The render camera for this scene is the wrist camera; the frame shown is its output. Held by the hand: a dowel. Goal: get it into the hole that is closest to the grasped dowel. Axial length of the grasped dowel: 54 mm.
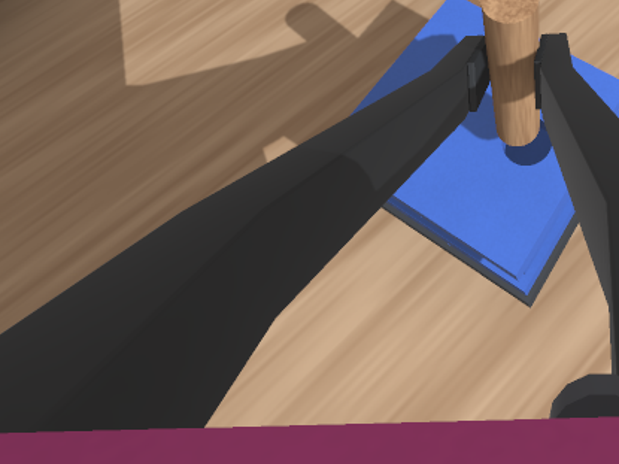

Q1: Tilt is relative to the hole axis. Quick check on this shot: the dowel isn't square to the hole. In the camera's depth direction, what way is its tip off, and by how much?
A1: Toward the camera, 2°
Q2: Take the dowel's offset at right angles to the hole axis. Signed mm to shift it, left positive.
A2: -1.4 mm
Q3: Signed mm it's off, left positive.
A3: 1.4 mm
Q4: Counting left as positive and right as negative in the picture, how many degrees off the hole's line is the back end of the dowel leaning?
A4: -5°
